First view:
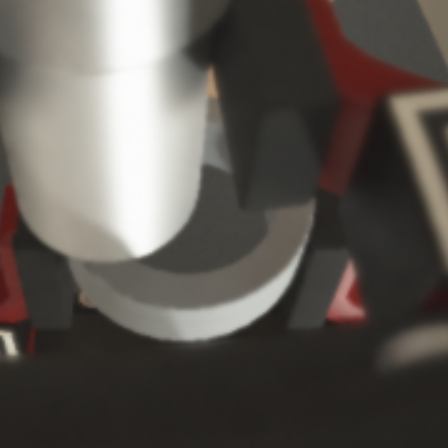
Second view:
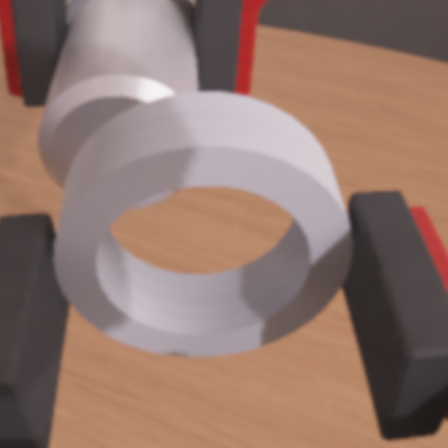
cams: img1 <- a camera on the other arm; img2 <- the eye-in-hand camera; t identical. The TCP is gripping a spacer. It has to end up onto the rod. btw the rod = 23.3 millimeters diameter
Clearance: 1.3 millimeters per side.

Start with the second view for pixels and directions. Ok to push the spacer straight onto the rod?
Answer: Not yet. Shift the spacer 1.1 cm left and 0.3 cm closer to the camera. Then guide it straight on.
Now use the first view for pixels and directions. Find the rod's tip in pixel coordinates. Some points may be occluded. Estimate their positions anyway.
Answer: [107, 190]
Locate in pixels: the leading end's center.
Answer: [187, 191]
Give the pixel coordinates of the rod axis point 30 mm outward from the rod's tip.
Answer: [113, 290]
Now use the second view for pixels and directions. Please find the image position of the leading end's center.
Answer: [200, 208]
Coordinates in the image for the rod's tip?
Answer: [118, 156]
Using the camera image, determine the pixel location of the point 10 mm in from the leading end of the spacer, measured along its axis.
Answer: [203, 262]
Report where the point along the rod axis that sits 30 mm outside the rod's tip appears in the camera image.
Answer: [103, 325]
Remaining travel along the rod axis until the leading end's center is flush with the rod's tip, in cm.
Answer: 0.7 cm
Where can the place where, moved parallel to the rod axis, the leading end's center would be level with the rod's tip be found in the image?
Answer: [198, 175]
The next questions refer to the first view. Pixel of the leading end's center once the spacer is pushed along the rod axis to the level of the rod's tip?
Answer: [189, 162]
